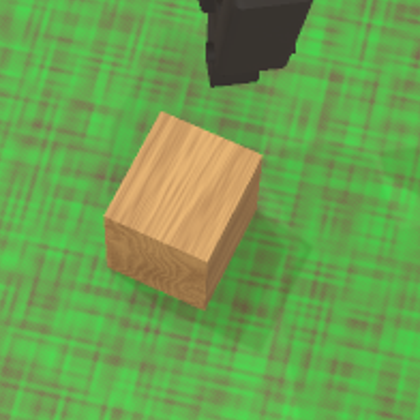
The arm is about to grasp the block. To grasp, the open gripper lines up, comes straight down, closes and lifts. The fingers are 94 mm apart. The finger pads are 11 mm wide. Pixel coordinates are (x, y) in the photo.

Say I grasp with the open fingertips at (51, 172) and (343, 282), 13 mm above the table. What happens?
It's held firmly, and lifts cleanly.
